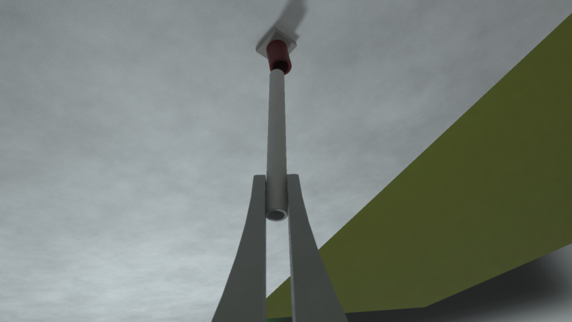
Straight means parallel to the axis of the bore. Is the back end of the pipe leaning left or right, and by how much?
Left, 6°
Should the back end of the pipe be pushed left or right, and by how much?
Right, 6°
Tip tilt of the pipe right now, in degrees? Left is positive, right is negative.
-6°
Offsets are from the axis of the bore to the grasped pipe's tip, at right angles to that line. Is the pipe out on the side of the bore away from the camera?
Yes
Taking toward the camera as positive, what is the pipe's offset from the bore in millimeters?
-1.3 mm
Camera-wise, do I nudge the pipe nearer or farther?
nearer
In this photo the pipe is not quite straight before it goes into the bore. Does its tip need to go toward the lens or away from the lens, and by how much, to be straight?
Toward the lens, 9°
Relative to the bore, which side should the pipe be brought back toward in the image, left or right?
Right
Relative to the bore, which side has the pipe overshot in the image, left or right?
Left
